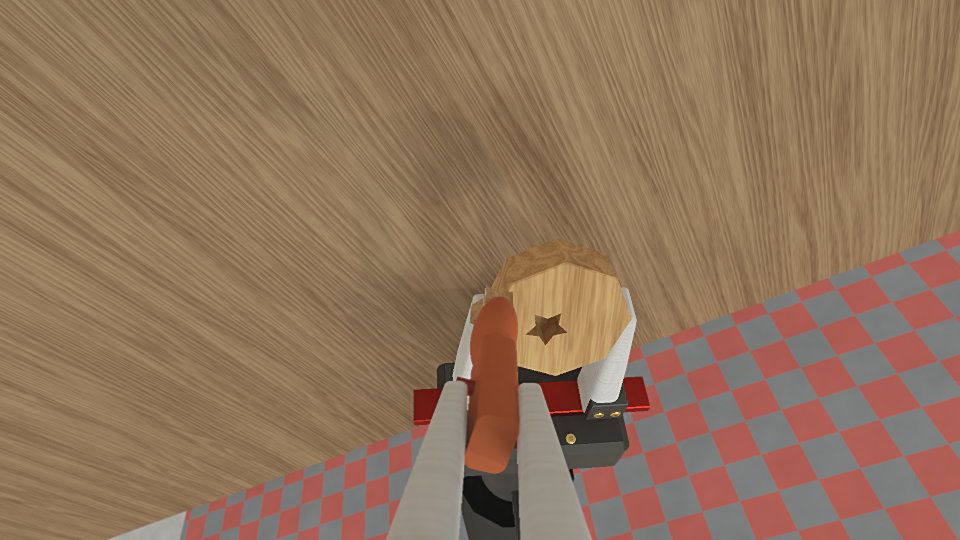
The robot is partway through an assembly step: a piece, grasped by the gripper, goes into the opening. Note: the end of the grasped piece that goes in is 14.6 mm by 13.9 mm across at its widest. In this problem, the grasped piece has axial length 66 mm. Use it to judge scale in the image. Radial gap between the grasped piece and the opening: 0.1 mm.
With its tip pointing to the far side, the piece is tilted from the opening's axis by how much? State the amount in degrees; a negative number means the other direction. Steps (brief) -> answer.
Tip at (494, 303)
50 mm back along its center line: (492, 399)
If it were straight, that would be at (513, 418)
The difference has a component of 20.6 px to the near side
At about 2.72 px/mm, that's 20.6 / 2.72 = 7.6 mm
Its rear end leans asin(7.6 / 50) = 9° that way, so its tip points to the far side
Answer: 9
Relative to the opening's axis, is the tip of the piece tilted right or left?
right
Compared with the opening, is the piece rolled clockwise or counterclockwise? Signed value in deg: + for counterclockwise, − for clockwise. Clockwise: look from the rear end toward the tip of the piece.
-16
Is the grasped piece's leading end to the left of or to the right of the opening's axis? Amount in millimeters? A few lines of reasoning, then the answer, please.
Tip at (494, 303), opening at (546, 328)
Gap along the axis ≈ 1.4 mm
Pushed straight in, it lands at (494, 300)
Its miss has a component of 45.6 px left
Scale that way ≈ 2.92 px/mm
Offset = 45.6 / 2.92 = 15.6 mm
Answer: 15.6 mm left
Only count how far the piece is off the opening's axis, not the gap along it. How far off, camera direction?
16.7 mm too close to the camera.
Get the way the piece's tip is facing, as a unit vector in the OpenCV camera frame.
[0.03, -0.44, 0.90]
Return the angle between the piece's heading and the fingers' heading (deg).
0
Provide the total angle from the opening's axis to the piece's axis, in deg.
10
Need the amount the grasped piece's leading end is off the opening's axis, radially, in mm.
22.8
